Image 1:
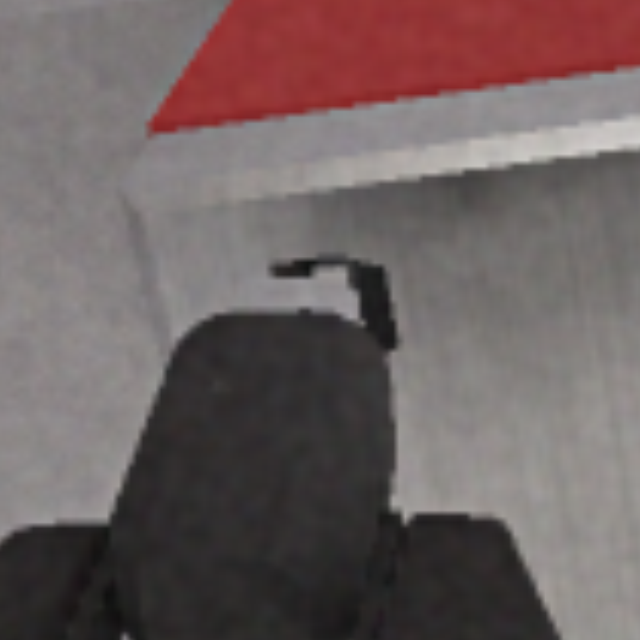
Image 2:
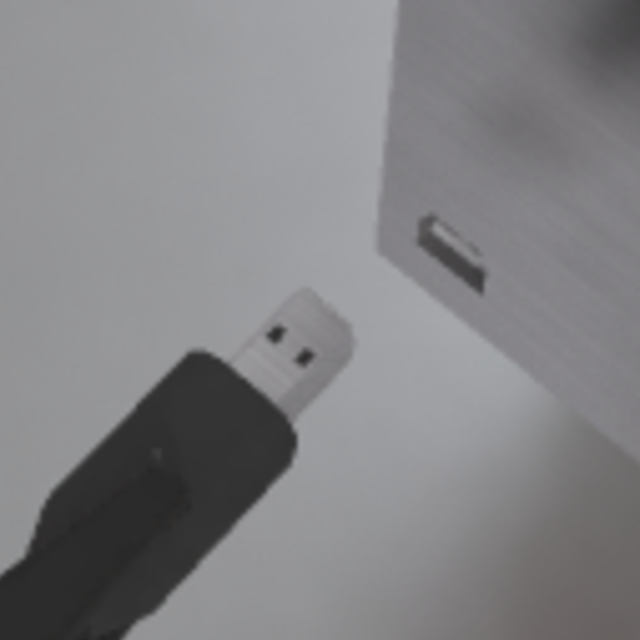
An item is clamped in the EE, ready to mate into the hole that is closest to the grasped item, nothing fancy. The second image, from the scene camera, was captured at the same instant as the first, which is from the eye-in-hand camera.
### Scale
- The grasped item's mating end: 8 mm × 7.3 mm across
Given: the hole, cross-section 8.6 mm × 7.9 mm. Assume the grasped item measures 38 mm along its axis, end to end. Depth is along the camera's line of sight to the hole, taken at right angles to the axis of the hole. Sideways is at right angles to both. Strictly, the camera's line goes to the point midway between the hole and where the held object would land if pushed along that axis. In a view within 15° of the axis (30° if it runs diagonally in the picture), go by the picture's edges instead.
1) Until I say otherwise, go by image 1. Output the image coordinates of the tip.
[305, 334]
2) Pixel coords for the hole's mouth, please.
[336, 314]
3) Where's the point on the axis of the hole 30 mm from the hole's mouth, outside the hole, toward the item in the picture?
[280, 491]
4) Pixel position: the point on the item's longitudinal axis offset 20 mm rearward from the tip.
[269, 472]
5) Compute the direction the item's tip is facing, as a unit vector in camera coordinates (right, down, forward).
[-0.01, -0.49, 0.87]
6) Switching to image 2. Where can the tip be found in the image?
[324, 319]
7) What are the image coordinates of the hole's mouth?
[452, 250]
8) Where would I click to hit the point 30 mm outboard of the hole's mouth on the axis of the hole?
[241, 457]
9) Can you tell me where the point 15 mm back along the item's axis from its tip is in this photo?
[222, 427]
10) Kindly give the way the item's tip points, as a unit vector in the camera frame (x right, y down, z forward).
[0.65, -0.67, 0.36]
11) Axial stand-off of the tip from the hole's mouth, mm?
14.2 mm
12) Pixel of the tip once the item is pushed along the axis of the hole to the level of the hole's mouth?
[422, 225]
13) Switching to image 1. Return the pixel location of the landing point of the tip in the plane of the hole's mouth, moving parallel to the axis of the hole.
[330, 262]
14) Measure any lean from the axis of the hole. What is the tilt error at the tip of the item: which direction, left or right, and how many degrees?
Left, 2°
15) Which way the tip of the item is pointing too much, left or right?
It points too much to the left.
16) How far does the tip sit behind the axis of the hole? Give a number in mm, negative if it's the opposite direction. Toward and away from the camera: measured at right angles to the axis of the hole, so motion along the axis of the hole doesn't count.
-3.6
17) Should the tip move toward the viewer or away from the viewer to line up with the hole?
away
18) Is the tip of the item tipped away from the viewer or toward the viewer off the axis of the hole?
toward
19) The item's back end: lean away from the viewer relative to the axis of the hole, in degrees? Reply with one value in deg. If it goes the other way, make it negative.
2
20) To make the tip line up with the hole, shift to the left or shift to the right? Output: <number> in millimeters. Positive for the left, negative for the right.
-1.6
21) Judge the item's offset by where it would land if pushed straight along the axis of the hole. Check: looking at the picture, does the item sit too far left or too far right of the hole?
Too far left
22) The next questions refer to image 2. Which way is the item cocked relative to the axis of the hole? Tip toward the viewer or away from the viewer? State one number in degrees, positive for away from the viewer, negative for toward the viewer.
1
